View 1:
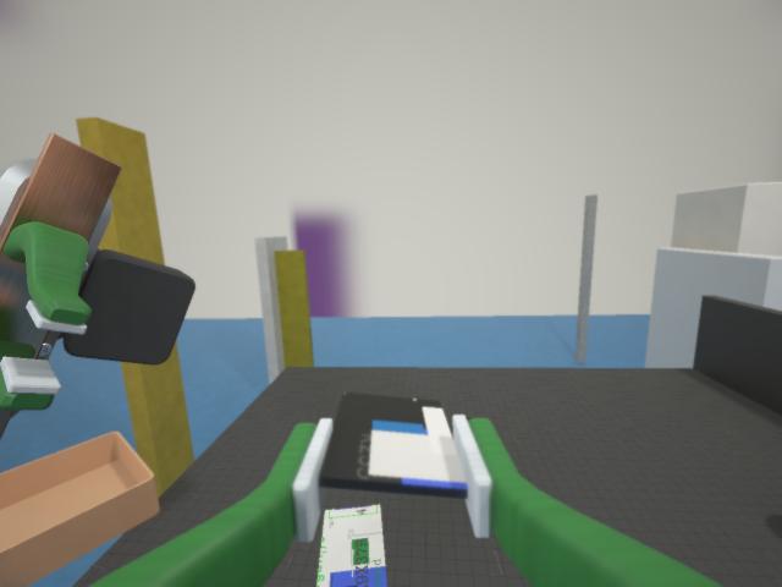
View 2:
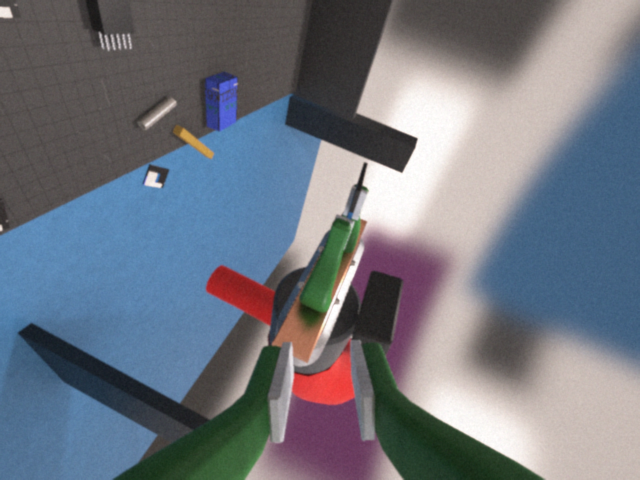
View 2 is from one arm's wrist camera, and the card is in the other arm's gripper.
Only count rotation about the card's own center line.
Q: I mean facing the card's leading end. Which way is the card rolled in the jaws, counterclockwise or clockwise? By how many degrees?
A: Counterclockwise, 8°
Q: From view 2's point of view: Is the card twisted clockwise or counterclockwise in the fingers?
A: Counterclockwise
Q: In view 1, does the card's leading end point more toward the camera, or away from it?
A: Away
